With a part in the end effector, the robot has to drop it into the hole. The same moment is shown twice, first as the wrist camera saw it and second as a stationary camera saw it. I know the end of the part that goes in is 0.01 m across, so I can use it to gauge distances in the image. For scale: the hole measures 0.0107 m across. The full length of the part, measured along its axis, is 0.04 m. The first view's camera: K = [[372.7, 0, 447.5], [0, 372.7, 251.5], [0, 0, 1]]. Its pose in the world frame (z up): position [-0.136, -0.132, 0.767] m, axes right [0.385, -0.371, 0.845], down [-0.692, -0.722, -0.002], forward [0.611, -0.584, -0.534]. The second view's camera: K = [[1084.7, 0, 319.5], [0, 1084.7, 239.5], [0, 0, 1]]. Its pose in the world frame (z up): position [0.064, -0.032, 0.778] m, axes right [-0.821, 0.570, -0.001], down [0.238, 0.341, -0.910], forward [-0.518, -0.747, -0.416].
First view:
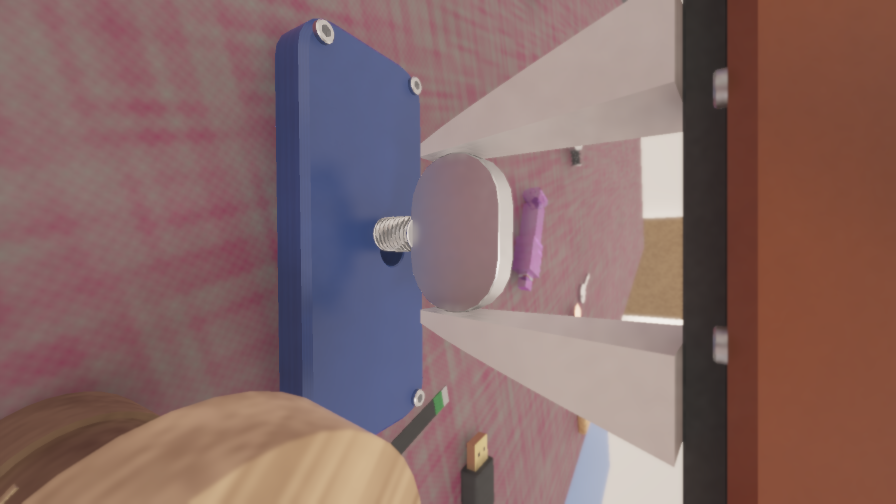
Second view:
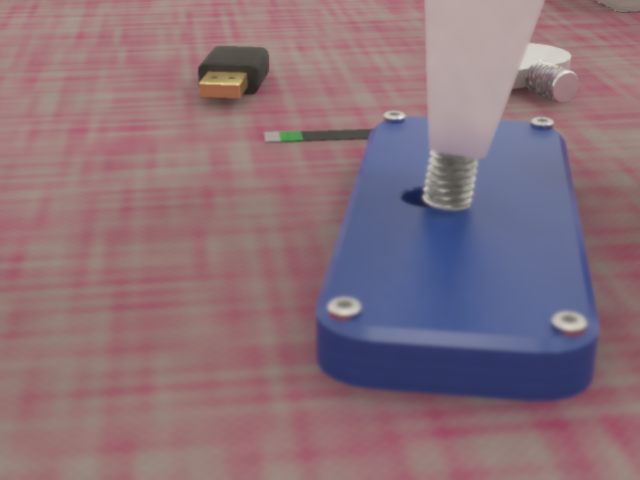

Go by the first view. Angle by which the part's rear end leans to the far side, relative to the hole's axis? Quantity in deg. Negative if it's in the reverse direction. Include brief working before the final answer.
Tip at (385, 234)
30 mm back along its center line: (469, 233)
If it were straight, that would be at (475, 230)
The difference has a component of 6.3 px to the near side
At about 1.94 px/mm, that's 6.3 / 1.94 = 3.2 mm
Its rear end leans asin(3.2 / 30) = 6° that way, so its tip points to the far side
Answer: -6
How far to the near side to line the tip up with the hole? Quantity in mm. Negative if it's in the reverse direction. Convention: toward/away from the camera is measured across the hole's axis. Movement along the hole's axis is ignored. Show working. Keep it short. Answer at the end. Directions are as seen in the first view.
The first view: tip at (385, 234), hole at (392, 248)
The second view: tip at (446, 202), hole at (427, 196)
Let g be the gap along the axis, d the offset away from the first view's camera, and s the offset downward in the first view
s ≈ -4.3 mm
In the first view it looks -2.2 mm out along the axis: 0.76 g + 0.65 d + 0.02 s = -2.2
In the second view it looks 3.9 mm across the axis (right is positive): -1.0 d + 0.01 s = 3.9
Solving: g = 0.6 mm, d = -3.9 mm
Answer: -3.9
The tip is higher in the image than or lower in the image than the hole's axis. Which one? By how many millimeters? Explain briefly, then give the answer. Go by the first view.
Tip at (385, 234), hole at (392, 248)
Gap along the axis ≈ 0.7 mm
Pushed straight in, it lands at (383, 234)
Its miss has a component of 14.5 px toward the top of the picture
Scale that way ≈ 3.35 px/mm
Offset = 14.5 / 3.35 = 4.3 mm
Answer: 4.3 mm higher
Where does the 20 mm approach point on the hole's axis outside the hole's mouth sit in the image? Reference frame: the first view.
(448, 248)
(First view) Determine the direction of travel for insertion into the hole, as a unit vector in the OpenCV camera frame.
[-0.85, 0.00, 0.53]
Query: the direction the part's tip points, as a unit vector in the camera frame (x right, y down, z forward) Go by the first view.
[-0.78, -0.02, 0.62]
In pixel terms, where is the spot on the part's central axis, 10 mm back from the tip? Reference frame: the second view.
(454, 156)
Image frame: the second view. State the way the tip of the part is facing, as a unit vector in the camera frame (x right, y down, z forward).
[-0.11, 0.91, 0.41]
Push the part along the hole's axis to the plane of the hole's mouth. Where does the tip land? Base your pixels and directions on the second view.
(446, 205)
